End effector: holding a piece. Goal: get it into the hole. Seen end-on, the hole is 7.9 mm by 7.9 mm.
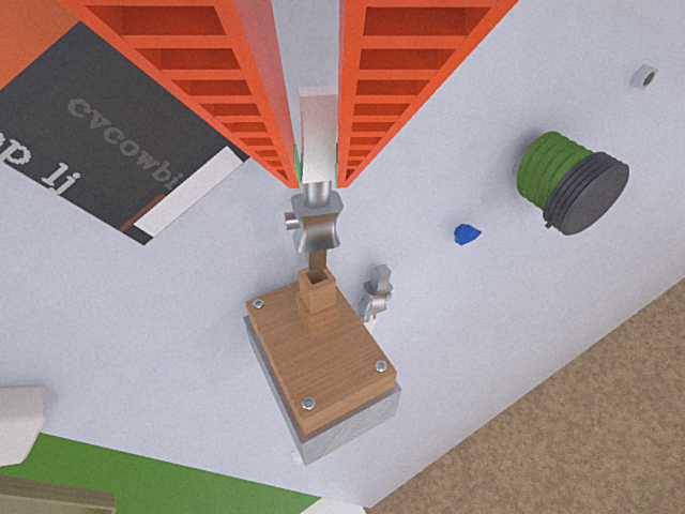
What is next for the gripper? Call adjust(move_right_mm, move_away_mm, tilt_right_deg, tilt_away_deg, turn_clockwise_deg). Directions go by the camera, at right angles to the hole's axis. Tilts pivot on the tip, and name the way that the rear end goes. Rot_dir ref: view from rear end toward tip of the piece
adjust(0.2, -0.2, -3, 5, -15)

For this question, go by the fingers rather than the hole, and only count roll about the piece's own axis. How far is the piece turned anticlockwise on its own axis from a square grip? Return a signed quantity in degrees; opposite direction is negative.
13
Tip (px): [315, 262]
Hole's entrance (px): [316, 275]
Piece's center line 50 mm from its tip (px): [317, 170]
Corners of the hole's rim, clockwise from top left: [304, 273], [320, 266], [328, 278], [312, 285]
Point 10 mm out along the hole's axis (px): [315, 260]
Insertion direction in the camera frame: [-0.01, 0.70, 0.72]
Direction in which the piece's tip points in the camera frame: [-0.07, 0.63, 0.77]

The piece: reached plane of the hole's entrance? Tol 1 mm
No
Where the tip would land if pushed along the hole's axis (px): [316, 275]
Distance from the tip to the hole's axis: 0 mm
